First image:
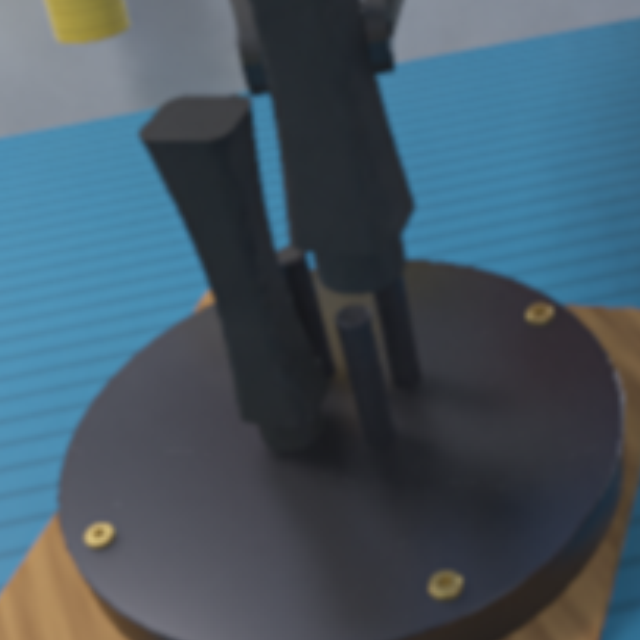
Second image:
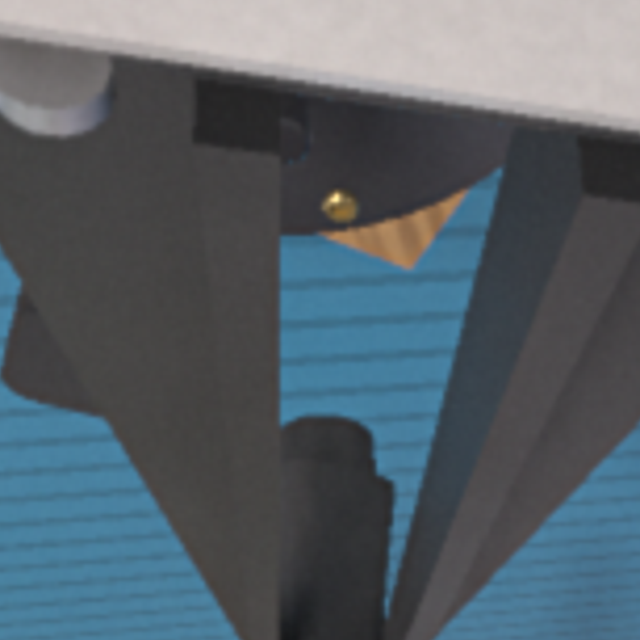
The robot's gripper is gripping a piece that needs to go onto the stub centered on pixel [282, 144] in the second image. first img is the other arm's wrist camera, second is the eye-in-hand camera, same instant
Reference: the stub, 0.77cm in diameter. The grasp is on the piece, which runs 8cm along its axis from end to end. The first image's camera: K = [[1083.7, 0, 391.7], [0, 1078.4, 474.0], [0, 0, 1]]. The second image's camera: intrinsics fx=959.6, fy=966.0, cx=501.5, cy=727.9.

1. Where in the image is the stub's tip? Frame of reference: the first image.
(351, 313)
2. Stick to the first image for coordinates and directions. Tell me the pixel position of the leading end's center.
(362, 268)
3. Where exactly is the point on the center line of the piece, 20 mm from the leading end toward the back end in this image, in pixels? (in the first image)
(340, 164)
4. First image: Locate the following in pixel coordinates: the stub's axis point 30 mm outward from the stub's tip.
(321, 186)
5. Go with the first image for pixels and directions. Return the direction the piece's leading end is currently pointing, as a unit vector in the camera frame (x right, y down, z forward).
[0.15, 0.68, 0.71]
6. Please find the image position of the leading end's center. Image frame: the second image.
(326, 439)
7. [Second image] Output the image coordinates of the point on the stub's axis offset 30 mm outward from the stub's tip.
(282, 330)
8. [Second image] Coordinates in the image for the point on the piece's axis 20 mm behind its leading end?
(328, 555)
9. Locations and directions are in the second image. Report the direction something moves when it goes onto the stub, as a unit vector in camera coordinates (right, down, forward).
[-0.06, -0.97, 0.25]
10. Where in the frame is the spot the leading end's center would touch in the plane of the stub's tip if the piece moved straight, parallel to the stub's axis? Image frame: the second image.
(323, 287)
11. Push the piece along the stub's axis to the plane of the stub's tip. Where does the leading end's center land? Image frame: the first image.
(389, 394)
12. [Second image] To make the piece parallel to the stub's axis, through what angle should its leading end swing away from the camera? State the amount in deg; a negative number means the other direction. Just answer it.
1
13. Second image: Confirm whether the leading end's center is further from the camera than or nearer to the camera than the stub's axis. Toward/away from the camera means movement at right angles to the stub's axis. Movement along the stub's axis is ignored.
further
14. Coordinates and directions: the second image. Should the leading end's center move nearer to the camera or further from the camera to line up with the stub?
nearer
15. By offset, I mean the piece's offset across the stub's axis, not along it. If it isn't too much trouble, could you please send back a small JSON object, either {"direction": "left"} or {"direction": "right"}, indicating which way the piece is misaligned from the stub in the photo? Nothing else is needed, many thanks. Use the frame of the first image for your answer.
{"direction": "right"}
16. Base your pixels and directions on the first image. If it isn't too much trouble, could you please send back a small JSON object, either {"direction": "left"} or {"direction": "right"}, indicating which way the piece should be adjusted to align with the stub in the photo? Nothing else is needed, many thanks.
{"direction": "left"}
